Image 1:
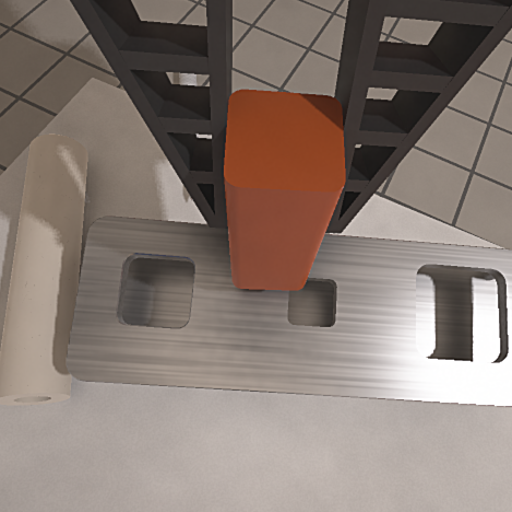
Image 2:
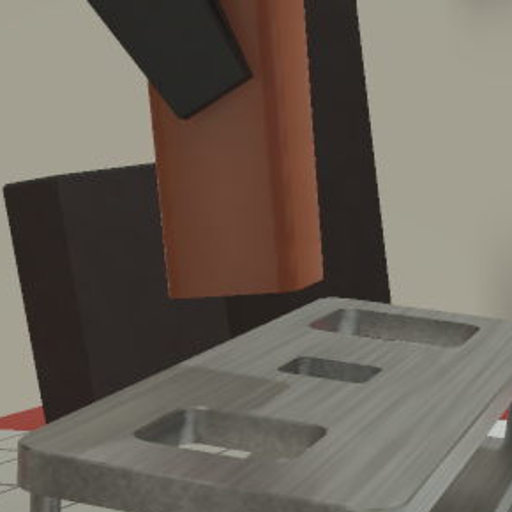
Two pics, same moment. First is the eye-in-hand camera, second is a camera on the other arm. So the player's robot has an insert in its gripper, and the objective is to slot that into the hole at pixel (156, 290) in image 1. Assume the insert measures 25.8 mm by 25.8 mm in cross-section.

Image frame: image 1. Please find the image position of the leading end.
[269, 255]
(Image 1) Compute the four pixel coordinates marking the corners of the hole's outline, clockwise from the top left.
[125, 253], [195, 258], [187, 328], [114, 323]
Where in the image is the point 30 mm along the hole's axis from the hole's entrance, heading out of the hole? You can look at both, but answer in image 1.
[135, 278]
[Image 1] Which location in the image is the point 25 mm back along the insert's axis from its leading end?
[273, 224]
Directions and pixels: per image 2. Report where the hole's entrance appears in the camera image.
[233, 432]
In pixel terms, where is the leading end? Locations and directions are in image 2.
[248, 288]
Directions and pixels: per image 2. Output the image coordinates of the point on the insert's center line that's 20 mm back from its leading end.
[238, 183]
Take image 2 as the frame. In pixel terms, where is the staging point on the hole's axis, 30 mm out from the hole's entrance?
[247, 253]
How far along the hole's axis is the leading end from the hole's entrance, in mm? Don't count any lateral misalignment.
18 mm
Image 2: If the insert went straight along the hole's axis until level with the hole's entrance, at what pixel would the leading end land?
[241, 375]
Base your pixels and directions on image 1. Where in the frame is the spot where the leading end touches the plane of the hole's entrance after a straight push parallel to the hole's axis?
[268, 264]
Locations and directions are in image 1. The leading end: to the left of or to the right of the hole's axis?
Right
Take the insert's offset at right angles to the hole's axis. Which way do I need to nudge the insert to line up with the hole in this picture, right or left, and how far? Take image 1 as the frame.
Left, 43 mm
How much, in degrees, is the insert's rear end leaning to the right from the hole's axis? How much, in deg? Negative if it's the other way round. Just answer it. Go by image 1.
1
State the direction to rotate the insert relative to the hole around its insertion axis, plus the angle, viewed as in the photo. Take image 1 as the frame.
clockwise, 3°
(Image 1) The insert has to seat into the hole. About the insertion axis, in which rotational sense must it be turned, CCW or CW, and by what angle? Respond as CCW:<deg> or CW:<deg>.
CW:3
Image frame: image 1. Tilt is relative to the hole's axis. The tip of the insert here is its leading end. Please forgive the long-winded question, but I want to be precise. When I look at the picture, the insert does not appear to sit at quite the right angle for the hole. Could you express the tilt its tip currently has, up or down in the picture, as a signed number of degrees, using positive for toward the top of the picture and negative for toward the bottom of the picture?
-10°
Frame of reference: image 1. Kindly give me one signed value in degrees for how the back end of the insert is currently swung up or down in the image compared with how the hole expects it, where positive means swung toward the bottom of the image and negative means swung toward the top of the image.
-10°
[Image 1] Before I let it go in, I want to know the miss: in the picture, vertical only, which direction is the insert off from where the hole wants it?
Up
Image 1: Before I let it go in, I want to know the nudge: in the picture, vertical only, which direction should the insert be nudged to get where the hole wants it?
Down
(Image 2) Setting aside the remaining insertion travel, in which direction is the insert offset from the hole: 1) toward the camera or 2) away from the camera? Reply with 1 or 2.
2
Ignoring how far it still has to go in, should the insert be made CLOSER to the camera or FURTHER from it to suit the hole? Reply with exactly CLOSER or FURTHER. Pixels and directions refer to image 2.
CLOSER
